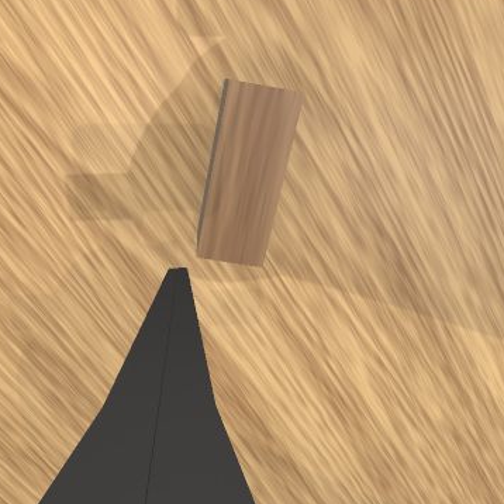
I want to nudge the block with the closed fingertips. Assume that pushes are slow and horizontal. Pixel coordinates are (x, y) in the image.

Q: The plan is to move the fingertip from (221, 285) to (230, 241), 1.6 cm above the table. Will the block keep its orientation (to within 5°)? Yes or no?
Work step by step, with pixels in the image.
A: In the image, it goes mostly up.
The center of mass is at (243, 170).
The push's line passes through the center of mass.
Pushing up, through the center of mass, slides it with almost no turn.
Answer: Yes
